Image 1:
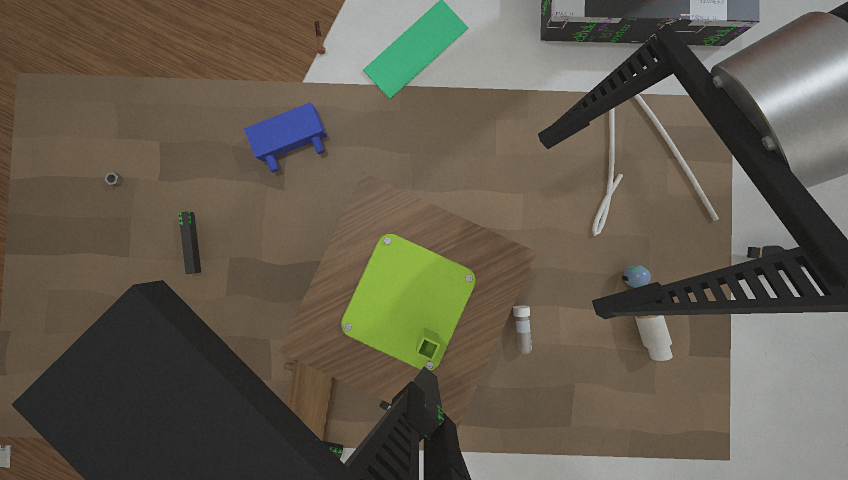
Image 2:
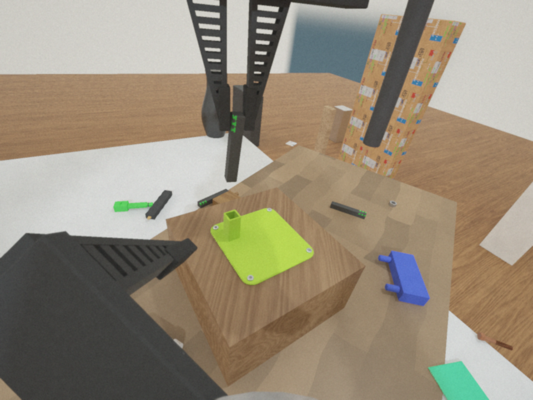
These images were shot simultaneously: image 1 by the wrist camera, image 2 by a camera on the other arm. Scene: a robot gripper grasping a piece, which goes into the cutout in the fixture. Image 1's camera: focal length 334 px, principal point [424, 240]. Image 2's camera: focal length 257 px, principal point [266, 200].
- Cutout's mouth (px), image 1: [427, 349]
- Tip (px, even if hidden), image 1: [425, 377]
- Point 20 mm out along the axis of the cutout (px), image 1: [428, 361]
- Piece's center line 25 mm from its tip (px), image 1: [426, 395]
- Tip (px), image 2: [230, 179]
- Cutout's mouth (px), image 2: [232, 215]
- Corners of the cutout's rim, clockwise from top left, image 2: [225, 213], [234, 210], [239, 216], [230, 219]
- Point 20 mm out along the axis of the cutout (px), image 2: [233, 194]
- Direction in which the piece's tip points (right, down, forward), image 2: [-0.18, 0.76, 0.63]
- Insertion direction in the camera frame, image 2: [-0.10, 0.80, 0.59]
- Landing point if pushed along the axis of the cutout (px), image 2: [229, 212]
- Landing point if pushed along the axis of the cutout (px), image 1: [425, 356]
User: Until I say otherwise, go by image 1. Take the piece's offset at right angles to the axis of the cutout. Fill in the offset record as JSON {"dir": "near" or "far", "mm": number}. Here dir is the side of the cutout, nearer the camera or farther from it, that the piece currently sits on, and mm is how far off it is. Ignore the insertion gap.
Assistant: {"dir": "far", "mm": 4}
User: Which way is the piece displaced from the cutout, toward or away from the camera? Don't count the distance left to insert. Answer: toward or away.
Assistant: away
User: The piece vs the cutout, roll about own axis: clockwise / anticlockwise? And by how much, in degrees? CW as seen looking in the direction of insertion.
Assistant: 13.3 degrees clockwise
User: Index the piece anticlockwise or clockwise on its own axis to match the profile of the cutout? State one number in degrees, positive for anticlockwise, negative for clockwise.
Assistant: 13.3
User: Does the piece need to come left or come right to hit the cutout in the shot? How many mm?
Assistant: Right, 2 mm
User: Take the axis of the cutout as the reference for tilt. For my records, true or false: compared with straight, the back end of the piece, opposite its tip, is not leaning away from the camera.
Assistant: True
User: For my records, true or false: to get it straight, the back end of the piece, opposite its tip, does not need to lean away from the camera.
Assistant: False
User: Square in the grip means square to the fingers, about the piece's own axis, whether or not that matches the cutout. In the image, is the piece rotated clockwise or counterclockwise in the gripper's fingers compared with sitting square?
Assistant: counterclockwise
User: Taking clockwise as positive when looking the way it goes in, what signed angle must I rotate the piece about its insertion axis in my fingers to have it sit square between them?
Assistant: 7.2°
